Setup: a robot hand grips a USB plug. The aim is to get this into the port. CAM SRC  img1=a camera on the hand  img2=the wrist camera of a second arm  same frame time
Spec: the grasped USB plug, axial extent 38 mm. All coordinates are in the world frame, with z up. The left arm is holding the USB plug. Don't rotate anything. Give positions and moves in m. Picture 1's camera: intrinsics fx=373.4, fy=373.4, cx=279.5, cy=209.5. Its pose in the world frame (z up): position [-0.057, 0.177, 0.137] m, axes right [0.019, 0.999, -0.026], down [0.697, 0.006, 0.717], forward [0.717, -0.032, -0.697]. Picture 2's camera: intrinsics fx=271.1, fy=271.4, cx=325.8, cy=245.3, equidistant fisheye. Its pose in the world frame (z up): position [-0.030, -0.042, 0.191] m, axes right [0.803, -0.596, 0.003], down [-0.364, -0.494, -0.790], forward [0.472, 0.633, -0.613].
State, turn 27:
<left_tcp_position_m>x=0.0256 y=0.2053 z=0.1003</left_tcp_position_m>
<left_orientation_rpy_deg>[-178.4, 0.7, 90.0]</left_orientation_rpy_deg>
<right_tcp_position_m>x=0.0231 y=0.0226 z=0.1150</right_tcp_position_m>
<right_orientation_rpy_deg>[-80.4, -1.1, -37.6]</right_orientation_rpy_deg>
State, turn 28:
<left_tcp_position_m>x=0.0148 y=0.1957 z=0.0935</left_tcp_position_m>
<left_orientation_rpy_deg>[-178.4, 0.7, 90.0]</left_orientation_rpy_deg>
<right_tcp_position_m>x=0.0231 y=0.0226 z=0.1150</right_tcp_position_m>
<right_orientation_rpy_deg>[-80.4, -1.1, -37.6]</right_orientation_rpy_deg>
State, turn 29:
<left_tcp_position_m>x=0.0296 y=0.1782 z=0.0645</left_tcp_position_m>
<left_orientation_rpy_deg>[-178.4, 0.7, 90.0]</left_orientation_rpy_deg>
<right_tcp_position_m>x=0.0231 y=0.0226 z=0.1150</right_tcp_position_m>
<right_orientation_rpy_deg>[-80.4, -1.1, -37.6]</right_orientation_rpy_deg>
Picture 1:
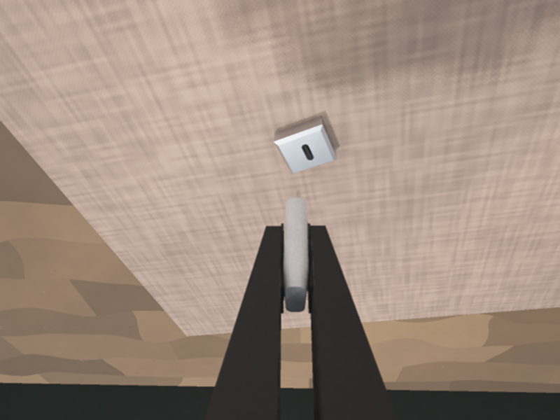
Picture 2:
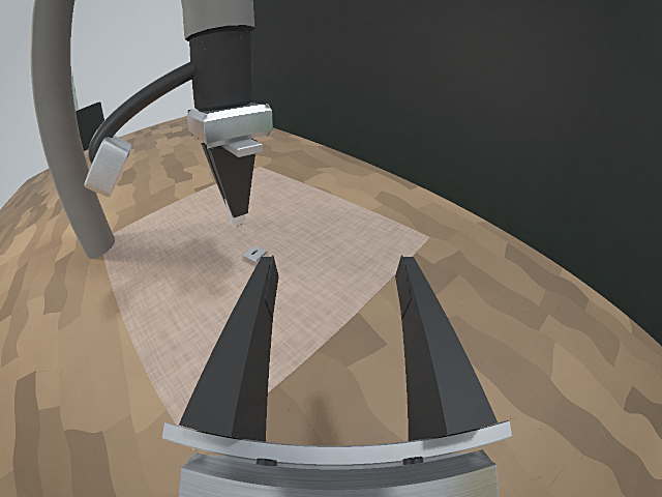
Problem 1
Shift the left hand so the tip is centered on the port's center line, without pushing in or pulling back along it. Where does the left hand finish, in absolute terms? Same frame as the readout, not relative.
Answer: x=0.0413 y=0.1833 z=0.0645
